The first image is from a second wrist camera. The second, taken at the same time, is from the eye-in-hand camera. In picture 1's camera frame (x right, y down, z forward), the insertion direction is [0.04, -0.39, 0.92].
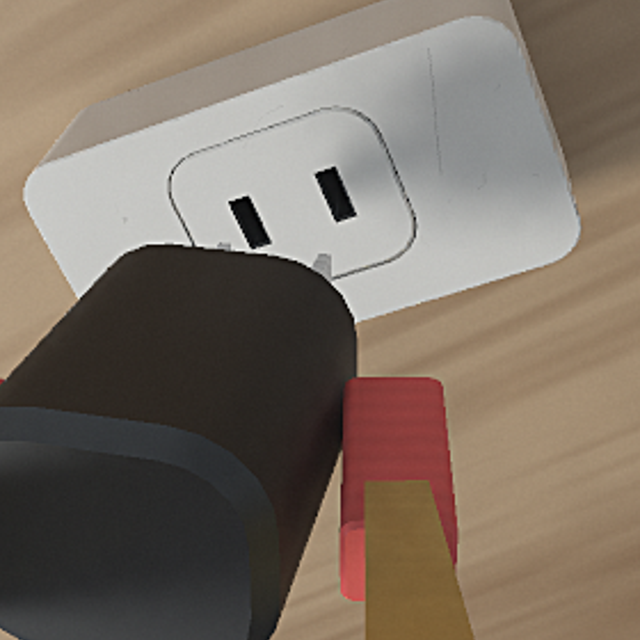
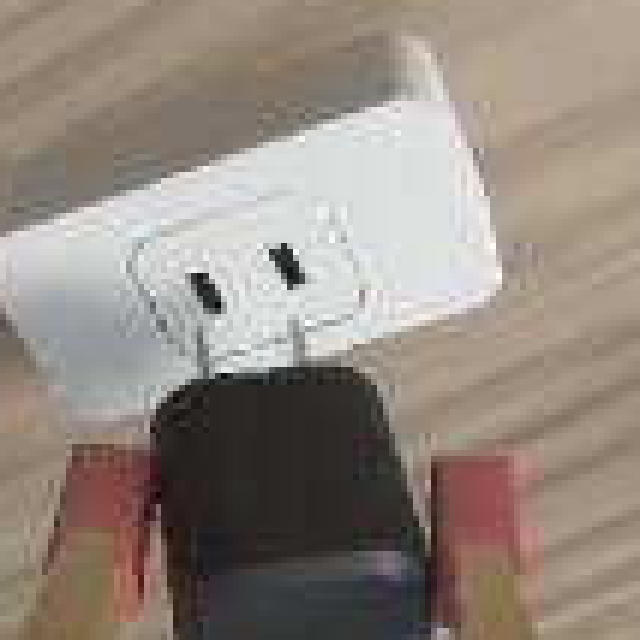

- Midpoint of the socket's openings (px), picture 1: [292, 208]
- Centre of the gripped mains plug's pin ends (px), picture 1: [275, 270]
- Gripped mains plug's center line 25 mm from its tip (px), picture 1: [206, 383]
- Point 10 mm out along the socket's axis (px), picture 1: [283, 245]
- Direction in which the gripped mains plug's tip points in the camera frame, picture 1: [0.19, -0.33, 0.93]
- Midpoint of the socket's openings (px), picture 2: [247, 280]
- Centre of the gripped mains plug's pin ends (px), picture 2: [247, 339]
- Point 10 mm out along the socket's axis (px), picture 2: [245, 323]
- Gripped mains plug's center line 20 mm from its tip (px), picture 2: [268, 444]
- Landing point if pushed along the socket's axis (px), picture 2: [249, 275]
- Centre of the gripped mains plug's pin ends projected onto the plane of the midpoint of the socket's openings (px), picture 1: [290, 214]
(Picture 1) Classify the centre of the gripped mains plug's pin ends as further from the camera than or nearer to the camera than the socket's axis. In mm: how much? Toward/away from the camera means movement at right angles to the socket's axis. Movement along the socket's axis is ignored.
1 mm further
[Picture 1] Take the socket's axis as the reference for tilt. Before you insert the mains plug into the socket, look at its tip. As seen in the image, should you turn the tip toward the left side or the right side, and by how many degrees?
The left side, 9.2 degrees
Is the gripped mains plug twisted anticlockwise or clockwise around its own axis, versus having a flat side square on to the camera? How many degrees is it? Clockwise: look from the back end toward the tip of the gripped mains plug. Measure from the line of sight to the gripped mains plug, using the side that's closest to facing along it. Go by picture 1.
28.3° anticlockwise
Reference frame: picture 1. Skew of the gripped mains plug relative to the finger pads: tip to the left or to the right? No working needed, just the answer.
Right
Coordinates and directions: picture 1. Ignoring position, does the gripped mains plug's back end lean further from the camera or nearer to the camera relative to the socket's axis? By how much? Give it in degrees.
1.0° nearer
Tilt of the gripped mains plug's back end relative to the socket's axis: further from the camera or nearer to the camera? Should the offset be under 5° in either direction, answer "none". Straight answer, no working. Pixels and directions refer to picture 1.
none
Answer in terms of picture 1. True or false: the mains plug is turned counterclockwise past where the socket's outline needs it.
False
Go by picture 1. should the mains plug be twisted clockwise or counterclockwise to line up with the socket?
counterclockwise
